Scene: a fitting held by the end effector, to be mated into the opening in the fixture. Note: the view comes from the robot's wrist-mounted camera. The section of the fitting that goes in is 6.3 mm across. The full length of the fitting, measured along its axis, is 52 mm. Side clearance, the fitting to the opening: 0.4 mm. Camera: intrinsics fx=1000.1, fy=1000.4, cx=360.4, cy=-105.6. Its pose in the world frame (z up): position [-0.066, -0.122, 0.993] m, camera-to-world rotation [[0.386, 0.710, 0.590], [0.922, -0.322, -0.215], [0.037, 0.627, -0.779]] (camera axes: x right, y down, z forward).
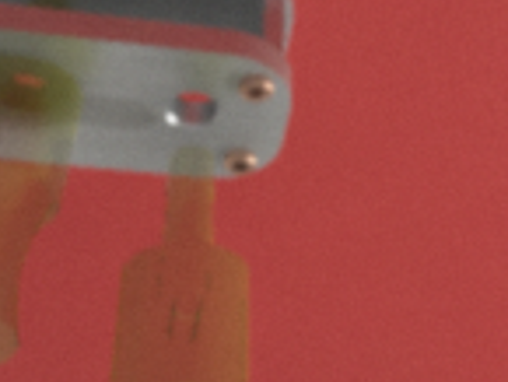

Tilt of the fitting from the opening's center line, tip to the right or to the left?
left

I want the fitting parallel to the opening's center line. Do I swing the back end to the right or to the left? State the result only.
left

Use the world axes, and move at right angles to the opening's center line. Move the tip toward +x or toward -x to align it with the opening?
-x

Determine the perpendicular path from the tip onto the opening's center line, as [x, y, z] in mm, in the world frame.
[-3.0, 1.3, 0.0]

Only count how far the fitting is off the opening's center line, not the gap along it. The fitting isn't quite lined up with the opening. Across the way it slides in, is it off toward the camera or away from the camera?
away

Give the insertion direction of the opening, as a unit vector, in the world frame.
[0.00, 0.00, -1.00]

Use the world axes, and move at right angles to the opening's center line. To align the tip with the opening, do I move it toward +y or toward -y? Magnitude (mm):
1.3 mm +y

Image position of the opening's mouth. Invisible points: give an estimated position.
(193, 110)

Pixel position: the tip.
(192, 156)

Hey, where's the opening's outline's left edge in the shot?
(167, 108)

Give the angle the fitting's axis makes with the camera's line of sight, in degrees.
57

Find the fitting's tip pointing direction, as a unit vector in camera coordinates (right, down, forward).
[-0.07, -0.68, 0.73]

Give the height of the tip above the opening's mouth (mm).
5.5

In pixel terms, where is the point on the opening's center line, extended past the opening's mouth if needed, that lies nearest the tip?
(189, 142)

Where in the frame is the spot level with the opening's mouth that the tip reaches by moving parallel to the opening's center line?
(195, 125)
